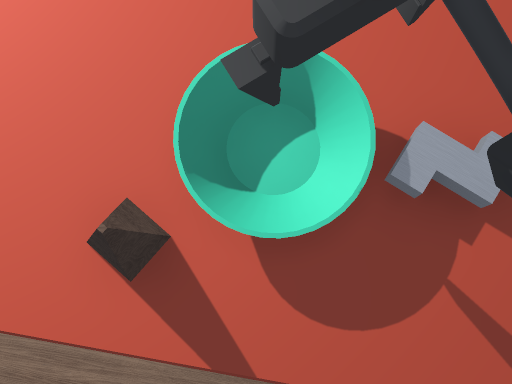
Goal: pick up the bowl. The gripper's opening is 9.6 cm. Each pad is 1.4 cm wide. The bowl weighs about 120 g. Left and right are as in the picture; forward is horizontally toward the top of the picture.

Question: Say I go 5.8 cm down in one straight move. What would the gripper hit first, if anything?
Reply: Nothing
